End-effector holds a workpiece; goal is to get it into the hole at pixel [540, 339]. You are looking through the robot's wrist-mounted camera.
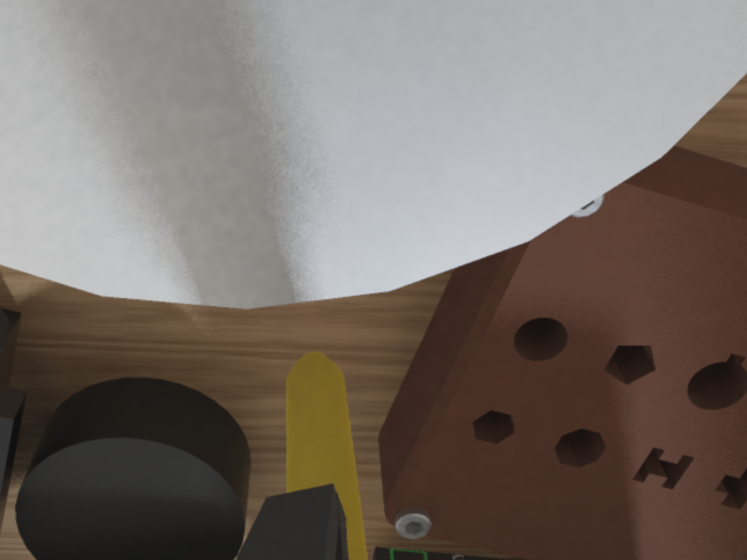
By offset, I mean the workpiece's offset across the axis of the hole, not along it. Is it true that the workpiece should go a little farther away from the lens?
Yes
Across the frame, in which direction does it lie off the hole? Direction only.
left
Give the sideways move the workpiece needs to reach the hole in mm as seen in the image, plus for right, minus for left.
+37.3 mm
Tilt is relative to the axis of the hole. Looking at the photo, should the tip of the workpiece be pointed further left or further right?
It should be pointed further right.
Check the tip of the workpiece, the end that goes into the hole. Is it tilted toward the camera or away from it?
Away from it
